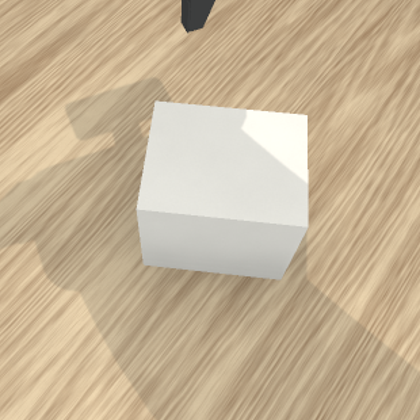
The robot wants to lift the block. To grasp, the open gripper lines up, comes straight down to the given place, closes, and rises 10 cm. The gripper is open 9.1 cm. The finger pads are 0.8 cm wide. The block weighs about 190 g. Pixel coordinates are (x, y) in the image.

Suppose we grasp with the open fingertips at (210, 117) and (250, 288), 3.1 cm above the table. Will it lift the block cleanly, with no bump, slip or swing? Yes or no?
Yes
